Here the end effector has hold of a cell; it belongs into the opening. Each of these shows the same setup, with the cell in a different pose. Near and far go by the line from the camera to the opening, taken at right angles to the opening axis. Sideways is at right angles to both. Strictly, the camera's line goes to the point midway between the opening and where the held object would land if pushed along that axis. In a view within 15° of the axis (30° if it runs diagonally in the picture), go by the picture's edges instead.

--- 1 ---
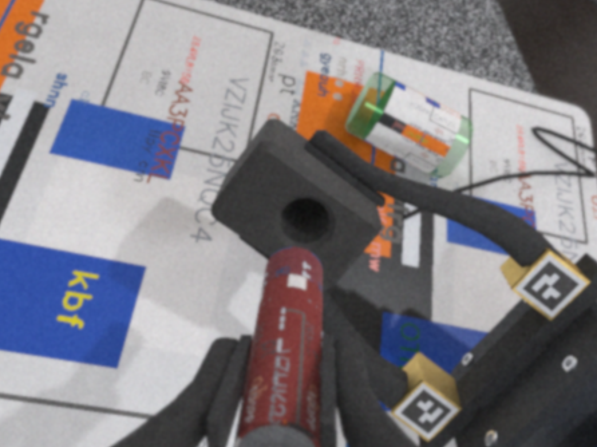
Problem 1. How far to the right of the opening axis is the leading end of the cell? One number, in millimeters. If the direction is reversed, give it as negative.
-2.2
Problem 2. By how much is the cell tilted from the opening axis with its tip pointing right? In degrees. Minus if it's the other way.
1
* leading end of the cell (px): (294, 270)
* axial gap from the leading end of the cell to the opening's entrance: 25.3 mm

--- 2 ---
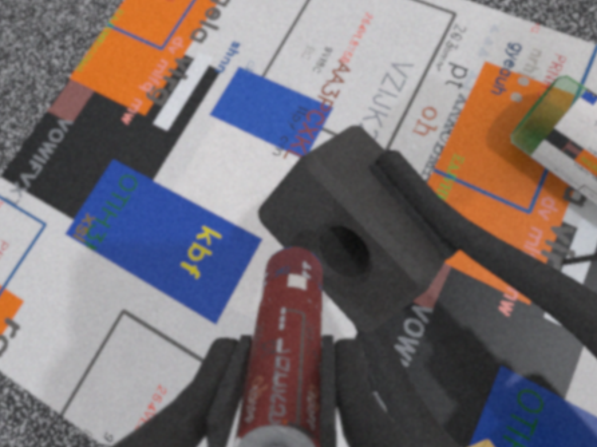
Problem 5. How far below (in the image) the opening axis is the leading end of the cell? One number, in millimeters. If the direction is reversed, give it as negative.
-5.3
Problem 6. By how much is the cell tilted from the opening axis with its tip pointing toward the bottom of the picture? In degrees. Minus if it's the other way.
-23
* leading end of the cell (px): (294, 270)
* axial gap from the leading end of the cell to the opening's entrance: 10.7 mm
